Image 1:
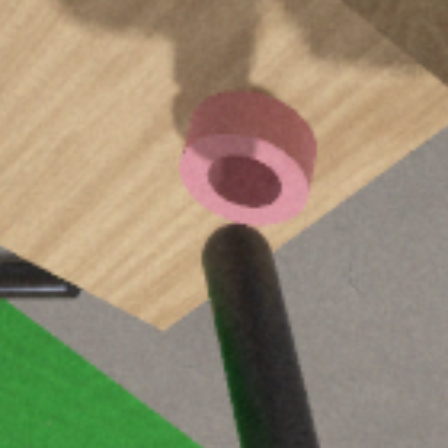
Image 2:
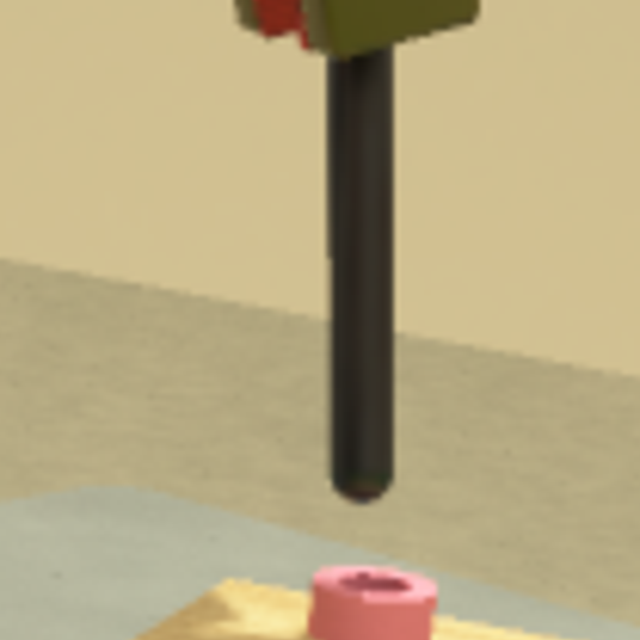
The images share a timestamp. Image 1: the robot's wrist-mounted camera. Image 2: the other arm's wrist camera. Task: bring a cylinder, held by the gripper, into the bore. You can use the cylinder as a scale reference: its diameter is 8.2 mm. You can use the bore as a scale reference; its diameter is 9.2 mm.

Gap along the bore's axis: 10.1 mm
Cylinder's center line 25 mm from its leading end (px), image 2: (361, 297)
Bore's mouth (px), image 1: (244, 182)
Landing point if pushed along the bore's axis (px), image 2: (353, 582)
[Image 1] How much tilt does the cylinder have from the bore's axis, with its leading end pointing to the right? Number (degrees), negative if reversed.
-20
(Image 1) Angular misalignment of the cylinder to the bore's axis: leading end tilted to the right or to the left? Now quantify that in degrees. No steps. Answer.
20 deg left
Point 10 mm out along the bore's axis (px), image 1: (229, 246)
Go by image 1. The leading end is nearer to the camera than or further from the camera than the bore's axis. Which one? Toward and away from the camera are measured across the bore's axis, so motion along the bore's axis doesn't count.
Nearer
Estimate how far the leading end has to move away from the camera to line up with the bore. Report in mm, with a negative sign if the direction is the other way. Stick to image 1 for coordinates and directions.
+2.8
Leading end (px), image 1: (231, 232)
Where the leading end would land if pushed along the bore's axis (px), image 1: (246, 166)
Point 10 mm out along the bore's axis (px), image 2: (384, 505)
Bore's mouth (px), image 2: (375, 583)
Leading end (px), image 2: (362, 503)
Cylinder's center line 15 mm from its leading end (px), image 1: (255, 338)
